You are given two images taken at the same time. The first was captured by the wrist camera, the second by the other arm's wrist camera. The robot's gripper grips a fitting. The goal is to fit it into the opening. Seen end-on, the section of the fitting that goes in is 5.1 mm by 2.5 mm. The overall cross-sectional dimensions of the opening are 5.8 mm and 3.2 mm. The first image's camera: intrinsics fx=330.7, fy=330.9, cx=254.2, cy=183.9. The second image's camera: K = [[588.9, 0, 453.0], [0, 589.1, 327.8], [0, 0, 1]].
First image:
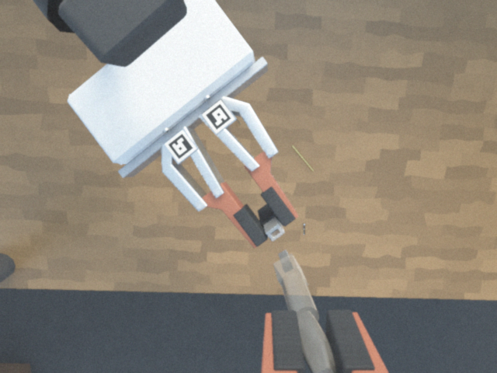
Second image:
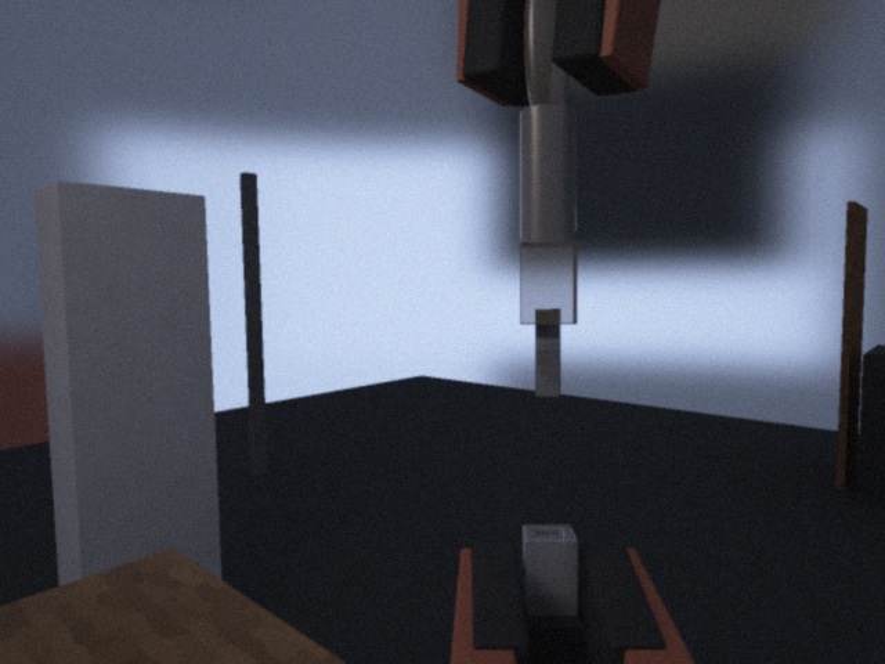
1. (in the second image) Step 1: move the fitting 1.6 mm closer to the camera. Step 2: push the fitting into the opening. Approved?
Not yet. Swing the fitting's back end 2 degrees closer to the camera, pivoting on its tip. Twist it 6 degrees counterclockwise, as seen from its back end. Then make that move, and guide it straight in.
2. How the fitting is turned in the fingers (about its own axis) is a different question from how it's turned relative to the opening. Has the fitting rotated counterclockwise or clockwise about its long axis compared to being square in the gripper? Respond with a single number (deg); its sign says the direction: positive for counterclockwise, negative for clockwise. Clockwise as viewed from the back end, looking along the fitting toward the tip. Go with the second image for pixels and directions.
29
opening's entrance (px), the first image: (275,233)
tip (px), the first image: (282,253)
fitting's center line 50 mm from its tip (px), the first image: (301,307)
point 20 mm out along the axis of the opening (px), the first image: (279,245)
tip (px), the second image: (547,395)
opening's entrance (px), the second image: (549,531)
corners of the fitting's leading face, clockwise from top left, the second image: (535,394), (560,394), (560,396), (535,396)
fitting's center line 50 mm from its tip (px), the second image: (547,147)
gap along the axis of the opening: 27.9 mm
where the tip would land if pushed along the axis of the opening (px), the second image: (547,528)
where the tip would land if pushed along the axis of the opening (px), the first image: (276,235)
